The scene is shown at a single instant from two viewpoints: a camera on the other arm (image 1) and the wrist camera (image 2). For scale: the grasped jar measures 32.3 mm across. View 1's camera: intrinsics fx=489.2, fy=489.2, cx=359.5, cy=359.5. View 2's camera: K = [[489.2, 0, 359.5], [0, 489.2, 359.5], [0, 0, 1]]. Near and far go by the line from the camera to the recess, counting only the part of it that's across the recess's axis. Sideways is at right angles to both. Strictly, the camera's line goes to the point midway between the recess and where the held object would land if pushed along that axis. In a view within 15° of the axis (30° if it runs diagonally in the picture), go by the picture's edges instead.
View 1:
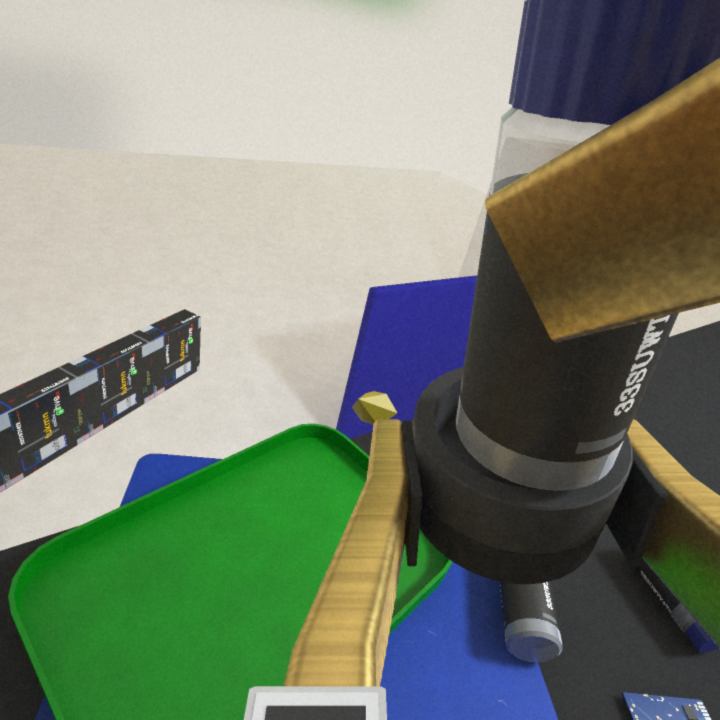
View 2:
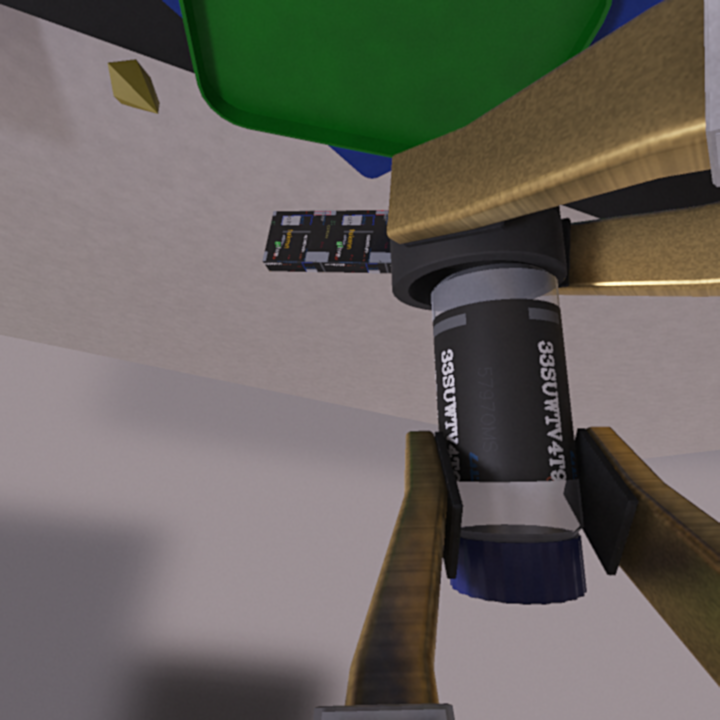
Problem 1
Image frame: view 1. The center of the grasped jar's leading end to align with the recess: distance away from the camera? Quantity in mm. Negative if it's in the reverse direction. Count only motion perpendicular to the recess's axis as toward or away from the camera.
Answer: 4.0
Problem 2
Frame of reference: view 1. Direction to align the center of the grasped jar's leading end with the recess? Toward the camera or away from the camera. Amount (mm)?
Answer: away, 4.0 mm
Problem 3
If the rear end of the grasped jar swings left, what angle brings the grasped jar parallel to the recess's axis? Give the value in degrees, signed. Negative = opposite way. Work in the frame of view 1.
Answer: 0
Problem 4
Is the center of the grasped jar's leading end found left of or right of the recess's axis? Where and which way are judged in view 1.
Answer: right
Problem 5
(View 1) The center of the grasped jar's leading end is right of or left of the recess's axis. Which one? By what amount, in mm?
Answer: right, 3.2 mm
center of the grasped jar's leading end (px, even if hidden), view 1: (531, 436)
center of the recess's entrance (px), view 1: (518, 422)
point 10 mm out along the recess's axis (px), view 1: (527, 387)
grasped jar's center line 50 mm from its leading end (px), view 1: (596, 201)
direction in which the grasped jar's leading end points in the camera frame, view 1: [0.00, 0.82, 0.58]
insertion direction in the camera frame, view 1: [0.00, 0.81, 0.58]
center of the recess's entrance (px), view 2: (476, 287)
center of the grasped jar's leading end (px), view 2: (491, 284)
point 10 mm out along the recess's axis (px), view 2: (478, 322)
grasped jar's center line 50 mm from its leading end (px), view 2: (507, 476)
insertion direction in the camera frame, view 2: [-0.02, -0.98, 0.20]
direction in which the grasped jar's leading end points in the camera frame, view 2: [-0.02, -0.98, 0.20]
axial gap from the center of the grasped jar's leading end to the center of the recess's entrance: 0.6 mm
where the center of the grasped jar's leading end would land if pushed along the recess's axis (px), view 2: (491, 281)
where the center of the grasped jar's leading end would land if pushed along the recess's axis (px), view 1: (530, 438)
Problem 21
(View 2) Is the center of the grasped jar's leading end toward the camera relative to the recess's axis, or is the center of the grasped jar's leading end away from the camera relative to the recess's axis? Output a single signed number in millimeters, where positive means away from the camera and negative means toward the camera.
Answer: -3.0
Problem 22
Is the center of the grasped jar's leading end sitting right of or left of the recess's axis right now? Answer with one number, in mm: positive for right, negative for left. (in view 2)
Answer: 4.2
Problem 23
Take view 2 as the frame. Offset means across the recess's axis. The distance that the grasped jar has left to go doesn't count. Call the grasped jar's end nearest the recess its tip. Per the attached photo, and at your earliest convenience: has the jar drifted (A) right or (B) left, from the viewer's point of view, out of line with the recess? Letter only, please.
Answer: A
